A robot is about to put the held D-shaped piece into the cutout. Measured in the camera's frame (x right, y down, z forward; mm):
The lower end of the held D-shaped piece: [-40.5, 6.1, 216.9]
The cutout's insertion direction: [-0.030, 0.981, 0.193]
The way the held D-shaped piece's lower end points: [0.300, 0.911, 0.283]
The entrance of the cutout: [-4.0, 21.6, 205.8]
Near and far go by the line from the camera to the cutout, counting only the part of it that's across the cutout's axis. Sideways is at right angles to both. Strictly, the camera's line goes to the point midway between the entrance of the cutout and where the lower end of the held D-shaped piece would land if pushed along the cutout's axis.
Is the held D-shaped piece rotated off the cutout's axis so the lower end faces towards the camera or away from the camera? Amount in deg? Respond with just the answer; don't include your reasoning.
away, 4 degrees
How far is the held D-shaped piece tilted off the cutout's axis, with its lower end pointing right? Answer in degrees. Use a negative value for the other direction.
+20
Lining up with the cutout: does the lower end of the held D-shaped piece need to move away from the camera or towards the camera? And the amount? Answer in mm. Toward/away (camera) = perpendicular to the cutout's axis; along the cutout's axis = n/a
towards, 18 mm
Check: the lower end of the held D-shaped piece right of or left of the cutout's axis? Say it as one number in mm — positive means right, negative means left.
-35
